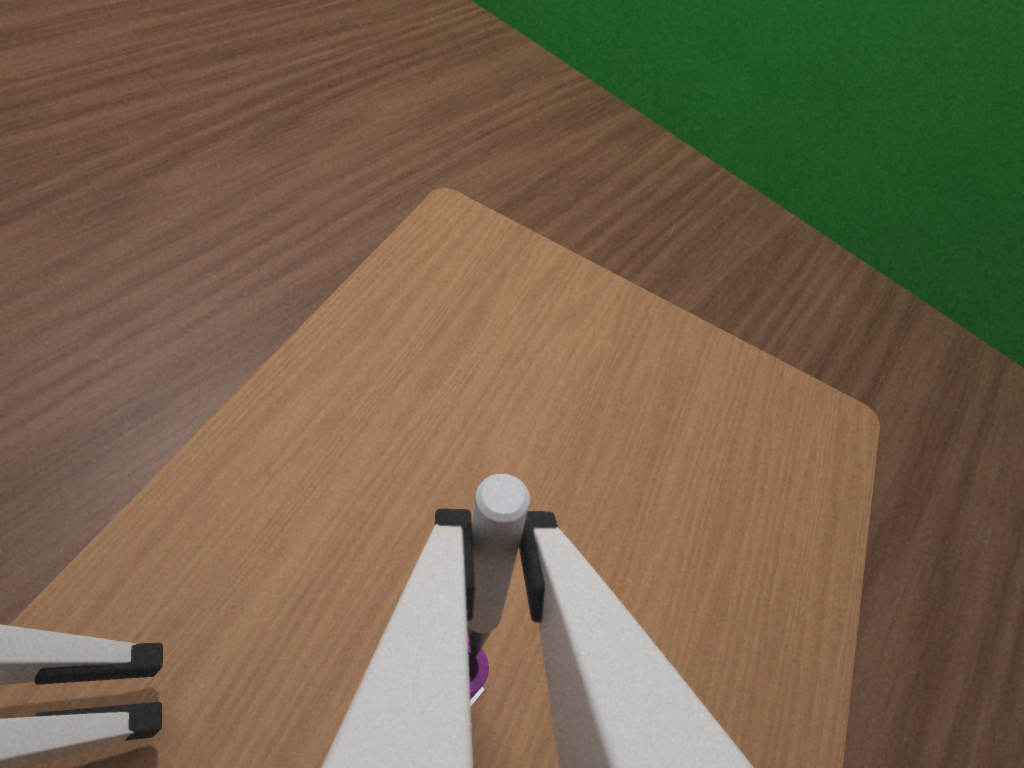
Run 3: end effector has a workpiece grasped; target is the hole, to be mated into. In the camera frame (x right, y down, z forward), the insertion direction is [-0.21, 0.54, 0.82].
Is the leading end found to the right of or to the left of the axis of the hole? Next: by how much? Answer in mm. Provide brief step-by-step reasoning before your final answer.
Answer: Leading end at (474, 654), hole at (463, 667)
Gap along the axis ≈ 1.5 mm
Pushed straight in, it lands at (473, 655)
Its miss has a component of 10.0 px right
Scale that way ≈ 3.69 px/mm
Offset = 10.0 / 3.69 = 2.7 mm
So: 2.7 mm right
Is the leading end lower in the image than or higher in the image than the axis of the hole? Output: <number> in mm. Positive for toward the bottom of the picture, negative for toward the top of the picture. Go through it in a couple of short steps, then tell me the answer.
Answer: Leading end at (474, 654), hole at (463, 667)
Gap along the axis ≈ 1.5 mm
Pushed straight in, it lands at (473, 655)
Its miss has a component of 11.6 px toward the top of the picture
Scale that way ≈ 3.89 px/mm
Offset = 11.6 / 3.89 = 3.0 mm
So: -3.0
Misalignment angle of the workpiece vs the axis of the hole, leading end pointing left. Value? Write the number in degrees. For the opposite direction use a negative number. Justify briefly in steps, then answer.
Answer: Leading end at (474, 654)
50 mm back along its center line: (487, 581)
If it were straight, that would be at (513, 598)
The difference has a component of 26.0 px left
At about 4.63 px/mm, that's 26.0 / 4.63 = 5.6 mm
Its back end leans asin(5.6 / 50) = 6° that way, so its leading end points right
So: -6
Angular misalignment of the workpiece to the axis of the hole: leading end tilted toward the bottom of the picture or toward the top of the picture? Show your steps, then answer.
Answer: Leading end at (474, 654)
50 mm back along its center line: (487, 581)
If it were straight, that would be at (513, 598)
The difference has a component of 16.1 px toward the top of the picture
At about 4.66 px/mm, that's 16.1 / 4.66 = 3.5 mm
Its back end leans asin(3.5 / 50) = 4° that way, so its leading end points toward the bottom of the picture
So: down
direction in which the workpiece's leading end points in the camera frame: [-0.10, 0.60, 0.79]
